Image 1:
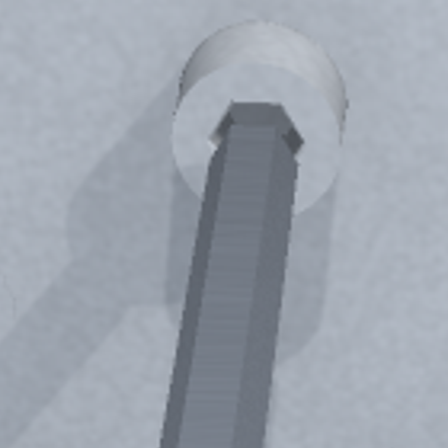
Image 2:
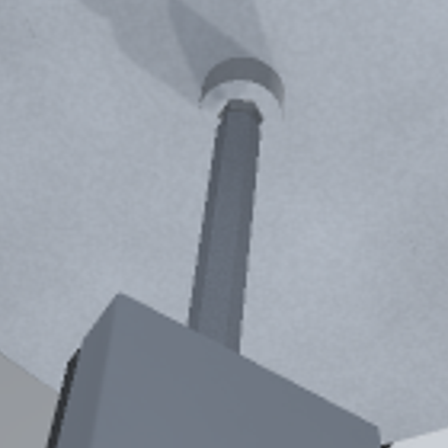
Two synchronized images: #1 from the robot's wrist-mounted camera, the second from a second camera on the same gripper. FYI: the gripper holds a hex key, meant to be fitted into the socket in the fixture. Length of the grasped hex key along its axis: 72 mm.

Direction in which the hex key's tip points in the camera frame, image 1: [-0.01, -0.65, 0.76]
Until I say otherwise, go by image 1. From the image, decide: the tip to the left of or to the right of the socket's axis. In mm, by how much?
0.0 mm
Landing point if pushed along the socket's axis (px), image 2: [240, 118]
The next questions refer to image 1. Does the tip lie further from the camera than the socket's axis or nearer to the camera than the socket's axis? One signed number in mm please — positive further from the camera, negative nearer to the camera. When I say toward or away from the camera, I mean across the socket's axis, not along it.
0.0
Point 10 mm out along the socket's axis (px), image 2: [233, 166]
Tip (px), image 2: [238, 127]
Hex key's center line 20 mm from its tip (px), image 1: [227, 339]
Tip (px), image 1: [254, 159]
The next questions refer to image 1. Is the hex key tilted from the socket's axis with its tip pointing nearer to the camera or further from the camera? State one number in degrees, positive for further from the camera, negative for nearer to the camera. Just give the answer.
0
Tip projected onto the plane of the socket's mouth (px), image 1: [257, 143]
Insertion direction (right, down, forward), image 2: [0.07, -0.62, 0.79]
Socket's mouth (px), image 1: [256, 143]
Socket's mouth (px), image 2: [240, 118]
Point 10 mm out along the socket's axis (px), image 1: [244, 227]
